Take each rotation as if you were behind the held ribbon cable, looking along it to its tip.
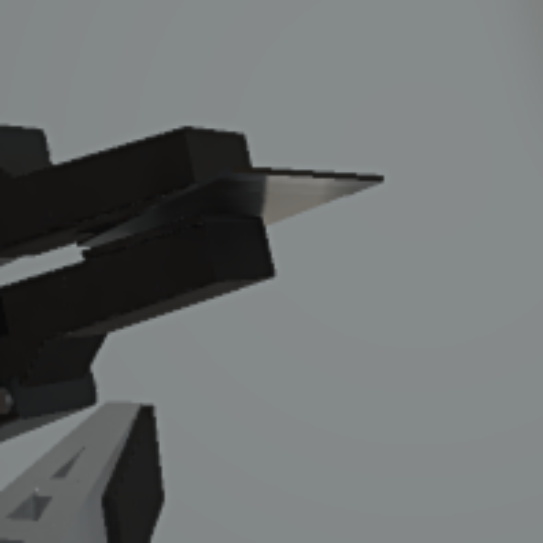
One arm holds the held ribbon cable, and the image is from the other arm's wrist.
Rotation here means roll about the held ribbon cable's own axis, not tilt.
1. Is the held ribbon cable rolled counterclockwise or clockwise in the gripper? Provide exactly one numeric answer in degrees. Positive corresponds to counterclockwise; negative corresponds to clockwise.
+8
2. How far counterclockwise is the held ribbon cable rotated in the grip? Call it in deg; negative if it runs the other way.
+8
